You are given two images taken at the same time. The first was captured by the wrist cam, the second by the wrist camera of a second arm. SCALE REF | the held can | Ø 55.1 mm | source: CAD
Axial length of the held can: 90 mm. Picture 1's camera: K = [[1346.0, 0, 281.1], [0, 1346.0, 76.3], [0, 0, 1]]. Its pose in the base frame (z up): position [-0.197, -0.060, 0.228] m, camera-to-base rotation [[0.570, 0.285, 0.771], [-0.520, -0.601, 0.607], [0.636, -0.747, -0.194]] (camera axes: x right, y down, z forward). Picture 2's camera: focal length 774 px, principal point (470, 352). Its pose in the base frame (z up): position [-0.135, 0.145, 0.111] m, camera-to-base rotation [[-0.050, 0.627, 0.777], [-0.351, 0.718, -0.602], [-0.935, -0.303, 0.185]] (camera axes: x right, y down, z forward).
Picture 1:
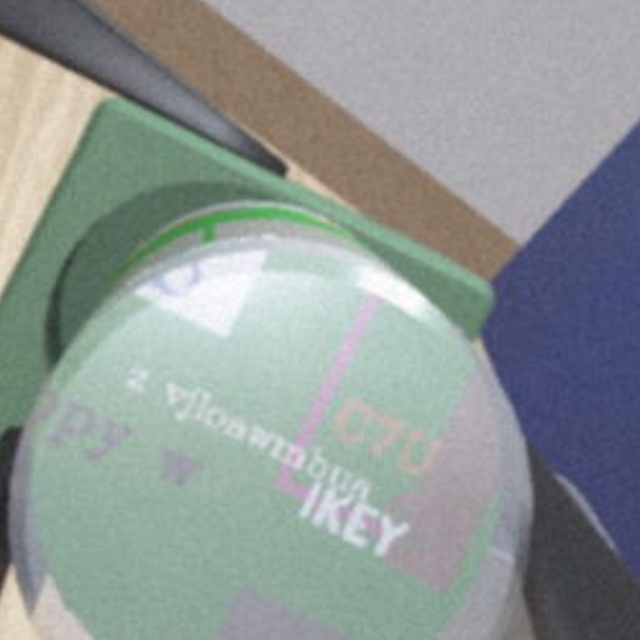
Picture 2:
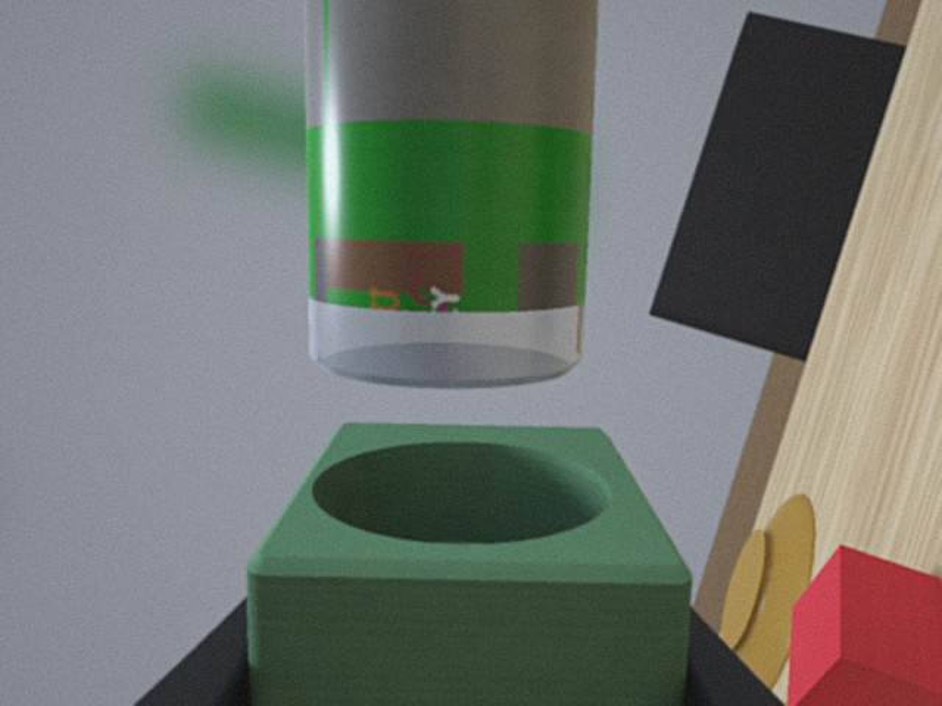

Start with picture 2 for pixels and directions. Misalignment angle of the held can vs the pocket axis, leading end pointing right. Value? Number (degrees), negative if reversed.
0.0
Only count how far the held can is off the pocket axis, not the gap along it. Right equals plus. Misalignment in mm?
-3 mm
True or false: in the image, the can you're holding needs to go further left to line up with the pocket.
False
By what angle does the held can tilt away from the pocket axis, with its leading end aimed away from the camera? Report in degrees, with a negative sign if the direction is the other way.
0.0
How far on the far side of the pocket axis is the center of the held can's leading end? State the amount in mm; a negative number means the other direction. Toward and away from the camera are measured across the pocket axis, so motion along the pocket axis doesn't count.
8
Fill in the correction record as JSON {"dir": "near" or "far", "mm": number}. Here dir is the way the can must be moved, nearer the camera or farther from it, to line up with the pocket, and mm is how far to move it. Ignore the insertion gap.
{"dir": "near", "mm": 8}
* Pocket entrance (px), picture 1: (202, 338)
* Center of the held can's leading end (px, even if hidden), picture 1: (252, 362)
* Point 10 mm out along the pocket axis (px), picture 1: (201, 347)
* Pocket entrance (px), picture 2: (461, 483)
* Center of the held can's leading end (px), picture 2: (446, 361)
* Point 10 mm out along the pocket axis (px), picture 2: (462, 435)
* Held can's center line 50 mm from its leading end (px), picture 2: (450, 109)
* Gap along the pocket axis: 23 mm
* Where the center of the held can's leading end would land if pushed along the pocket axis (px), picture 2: (445, 470)
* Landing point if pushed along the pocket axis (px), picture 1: (249, 340)
